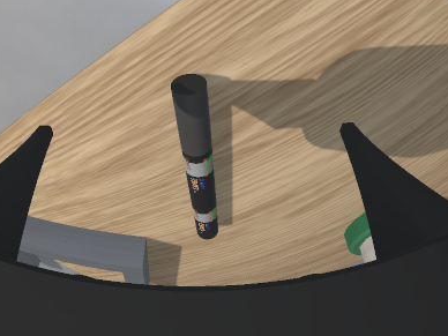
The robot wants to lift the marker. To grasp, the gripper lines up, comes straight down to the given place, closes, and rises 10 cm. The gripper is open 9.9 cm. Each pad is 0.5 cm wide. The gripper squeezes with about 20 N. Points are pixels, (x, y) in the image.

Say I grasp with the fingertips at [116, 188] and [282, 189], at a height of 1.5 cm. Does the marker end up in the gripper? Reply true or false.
false
